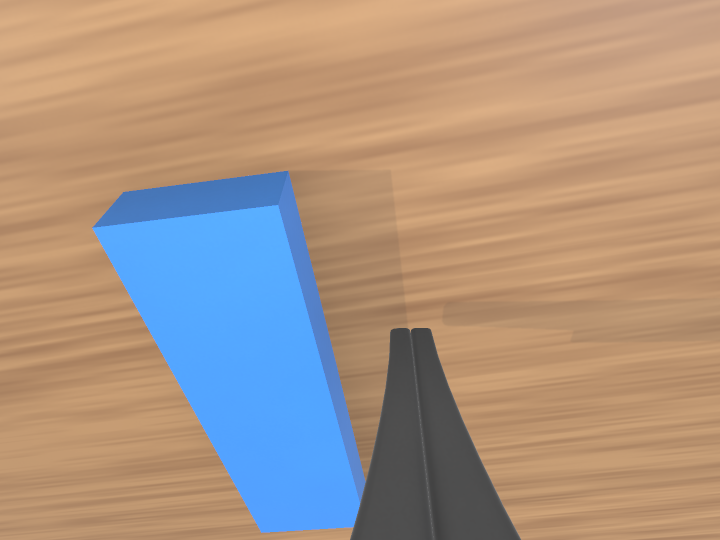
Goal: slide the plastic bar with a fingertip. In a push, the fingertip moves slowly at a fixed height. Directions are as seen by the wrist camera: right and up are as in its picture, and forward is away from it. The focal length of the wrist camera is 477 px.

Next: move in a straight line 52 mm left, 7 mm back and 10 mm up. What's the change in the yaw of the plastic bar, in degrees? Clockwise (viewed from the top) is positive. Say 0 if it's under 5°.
-25
